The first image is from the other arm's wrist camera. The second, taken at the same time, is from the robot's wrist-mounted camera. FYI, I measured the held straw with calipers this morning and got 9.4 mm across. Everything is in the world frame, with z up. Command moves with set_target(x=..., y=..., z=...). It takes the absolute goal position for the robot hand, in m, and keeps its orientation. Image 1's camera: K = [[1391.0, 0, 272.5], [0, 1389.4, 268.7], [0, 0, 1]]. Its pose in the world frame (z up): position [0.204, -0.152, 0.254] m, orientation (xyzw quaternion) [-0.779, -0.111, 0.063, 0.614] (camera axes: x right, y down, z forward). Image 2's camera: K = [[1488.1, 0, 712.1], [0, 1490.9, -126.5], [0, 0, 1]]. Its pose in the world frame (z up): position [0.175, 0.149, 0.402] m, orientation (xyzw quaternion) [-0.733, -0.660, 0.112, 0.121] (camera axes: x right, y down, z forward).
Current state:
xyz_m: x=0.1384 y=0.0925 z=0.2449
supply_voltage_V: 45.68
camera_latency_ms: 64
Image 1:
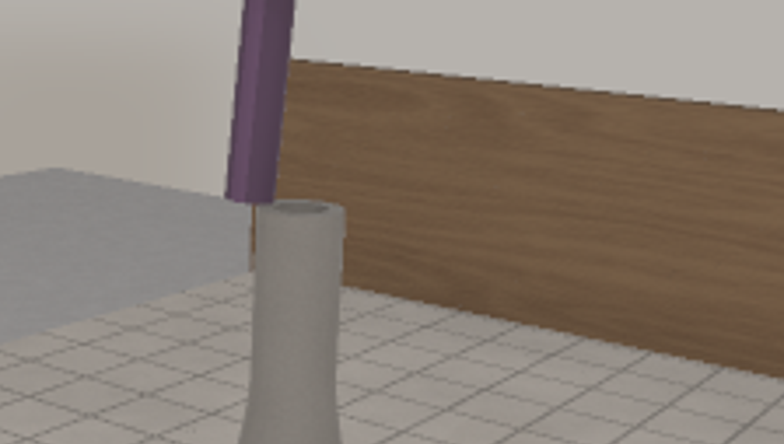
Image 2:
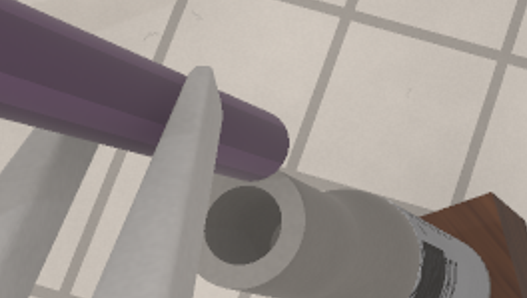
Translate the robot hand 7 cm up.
set_target(x=0.1384, y=0.0925, z=0.3149)
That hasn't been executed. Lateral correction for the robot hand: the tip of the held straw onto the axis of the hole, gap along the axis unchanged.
set_target(x=0.1485, y=0.0909, z=0.2449)
